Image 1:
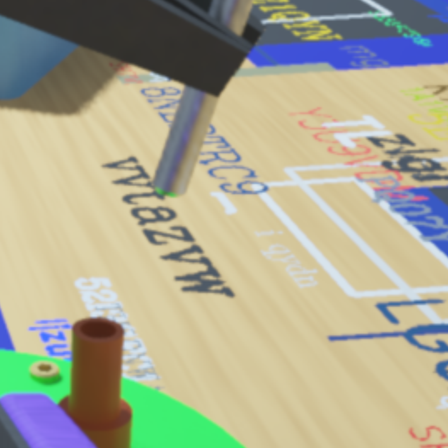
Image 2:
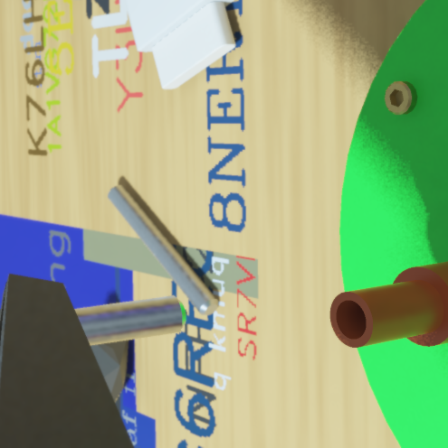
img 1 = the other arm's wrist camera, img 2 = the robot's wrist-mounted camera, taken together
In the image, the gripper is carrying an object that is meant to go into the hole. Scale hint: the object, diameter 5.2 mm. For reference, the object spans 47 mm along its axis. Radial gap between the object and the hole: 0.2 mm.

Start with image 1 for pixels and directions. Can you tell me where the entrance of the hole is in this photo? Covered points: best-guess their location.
(98, 329)
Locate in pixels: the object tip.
(166, 193)
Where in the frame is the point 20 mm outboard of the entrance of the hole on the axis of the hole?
(103, 213)
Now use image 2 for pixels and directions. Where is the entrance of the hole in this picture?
(350, 319)
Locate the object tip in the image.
(181, 313)
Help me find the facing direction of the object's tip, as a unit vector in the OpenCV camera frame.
[0.97, -0.10, 0.21]
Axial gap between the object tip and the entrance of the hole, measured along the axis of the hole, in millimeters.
24 mm
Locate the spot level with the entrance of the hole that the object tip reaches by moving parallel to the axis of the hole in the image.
(306, 292)
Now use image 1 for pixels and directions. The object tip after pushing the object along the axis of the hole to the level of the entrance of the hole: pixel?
(157, 334)
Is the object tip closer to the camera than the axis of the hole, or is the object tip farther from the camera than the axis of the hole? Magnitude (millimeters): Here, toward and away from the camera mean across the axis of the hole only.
0 mm
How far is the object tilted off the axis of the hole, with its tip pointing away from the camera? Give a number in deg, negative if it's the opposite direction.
-8
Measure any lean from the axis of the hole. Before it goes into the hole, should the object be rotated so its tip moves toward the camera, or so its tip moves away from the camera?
It should be rotated so its tip moves away from the camera.
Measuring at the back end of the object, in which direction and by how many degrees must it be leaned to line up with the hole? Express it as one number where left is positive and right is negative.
+15°
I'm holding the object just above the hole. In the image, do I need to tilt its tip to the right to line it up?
Yes
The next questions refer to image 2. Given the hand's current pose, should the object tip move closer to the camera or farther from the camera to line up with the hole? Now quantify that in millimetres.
Closer, 8 mm
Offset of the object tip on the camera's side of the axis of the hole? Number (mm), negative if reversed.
-8
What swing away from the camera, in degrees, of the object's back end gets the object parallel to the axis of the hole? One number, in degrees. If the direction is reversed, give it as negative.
-16
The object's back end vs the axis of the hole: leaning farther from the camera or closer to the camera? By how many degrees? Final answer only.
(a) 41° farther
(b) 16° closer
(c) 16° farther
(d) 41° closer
c
